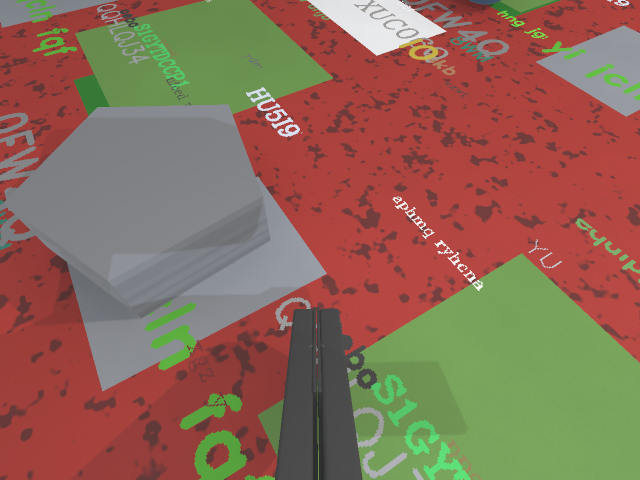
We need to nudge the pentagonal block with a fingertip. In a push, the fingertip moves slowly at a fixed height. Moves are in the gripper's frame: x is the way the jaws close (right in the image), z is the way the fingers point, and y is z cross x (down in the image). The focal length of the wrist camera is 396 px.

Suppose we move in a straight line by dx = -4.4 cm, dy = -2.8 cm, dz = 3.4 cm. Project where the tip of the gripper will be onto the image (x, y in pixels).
(184, 220)

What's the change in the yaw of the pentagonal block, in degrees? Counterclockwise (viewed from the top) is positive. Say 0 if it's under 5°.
0

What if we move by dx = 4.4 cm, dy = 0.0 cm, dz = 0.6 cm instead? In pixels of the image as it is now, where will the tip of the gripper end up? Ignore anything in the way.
(471, 332)

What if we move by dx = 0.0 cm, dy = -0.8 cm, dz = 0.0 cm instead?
(316, 320)
